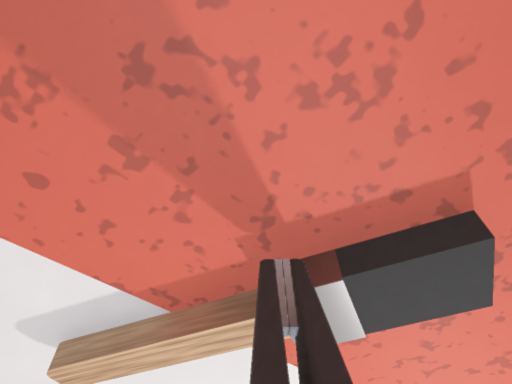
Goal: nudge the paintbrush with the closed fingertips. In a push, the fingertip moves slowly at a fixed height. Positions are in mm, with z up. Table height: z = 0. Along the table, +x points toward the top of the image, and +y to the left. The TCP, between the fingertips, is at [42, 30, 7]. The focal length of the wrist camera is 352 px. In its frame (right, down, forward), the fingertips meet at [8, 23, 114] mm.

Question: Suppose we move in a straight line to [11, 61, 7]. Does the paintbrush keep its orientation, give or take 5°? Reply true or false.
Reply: true
